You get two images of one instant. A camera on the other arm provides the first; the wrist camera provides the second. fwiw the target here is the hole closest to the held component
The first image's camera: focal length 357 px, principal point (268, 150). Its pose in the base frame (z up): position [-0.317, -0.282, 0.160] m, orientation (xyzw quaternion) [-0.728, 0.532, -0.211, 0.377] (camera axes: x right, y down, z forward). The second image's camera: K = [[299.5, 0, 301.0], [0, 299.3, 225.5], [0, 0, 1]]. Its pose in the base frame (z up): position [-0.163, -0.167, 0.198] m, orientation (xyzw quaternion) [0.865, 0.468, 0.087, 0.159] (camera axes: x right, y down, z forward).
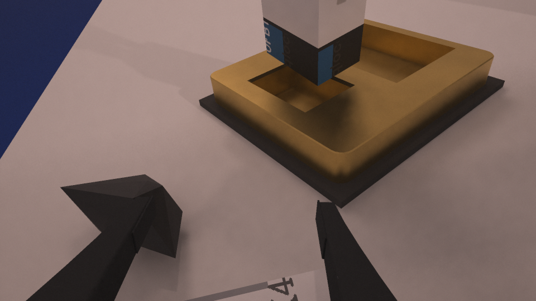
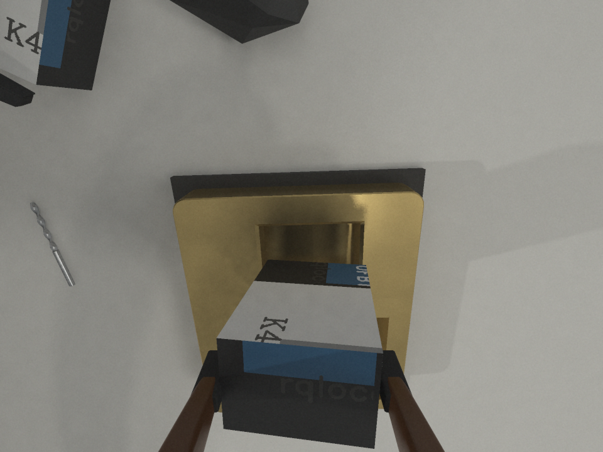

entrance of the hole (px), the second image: (310, 259)
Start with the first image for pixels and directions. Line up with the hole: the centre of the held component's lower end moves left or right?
left
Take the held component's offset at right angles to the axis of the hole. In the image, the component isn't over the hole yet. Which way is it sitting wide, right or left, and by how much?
Right, 10.0 mm
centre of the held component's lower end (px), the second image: (315, 293)
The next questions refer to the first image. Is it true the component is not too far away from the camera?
No
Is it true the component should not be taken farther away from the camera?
Yes
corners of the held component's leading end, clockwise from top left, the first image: (266, 52), (306, 32), (359, 61), (317, 86)
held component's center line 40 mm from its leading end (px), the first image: (311, 5)
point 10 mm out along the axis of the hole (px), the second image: (310, 267)
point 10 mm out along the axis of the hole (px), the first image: (298, 70)
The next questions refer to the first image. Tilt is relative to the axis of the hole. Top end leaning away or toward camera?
toward
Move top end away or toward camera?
away
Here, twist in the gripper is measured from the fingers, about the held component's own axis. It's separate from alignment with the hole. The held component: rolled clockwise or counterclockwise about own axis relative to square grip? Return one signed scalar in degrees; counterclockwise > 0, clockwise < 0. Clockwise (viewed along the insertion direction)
-0.4
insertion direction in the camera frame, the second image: [0.00, -0.36, 0.93]
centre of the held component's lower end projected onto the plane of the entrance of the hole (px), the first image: (311, 74)
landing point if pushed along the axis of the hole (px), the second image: (314, 280)
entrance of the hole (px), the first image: (299, 82)
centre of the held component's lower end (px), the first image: (311, 56)
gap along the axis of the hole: 14.7 mm
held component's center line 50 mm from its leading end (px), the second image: (305, 347)
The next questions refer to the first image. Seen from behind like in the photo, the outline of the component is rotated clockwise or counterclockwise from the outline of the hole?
clockwise
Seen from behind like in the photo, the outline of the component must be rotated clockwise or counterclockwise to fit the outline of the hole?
counterclockwise
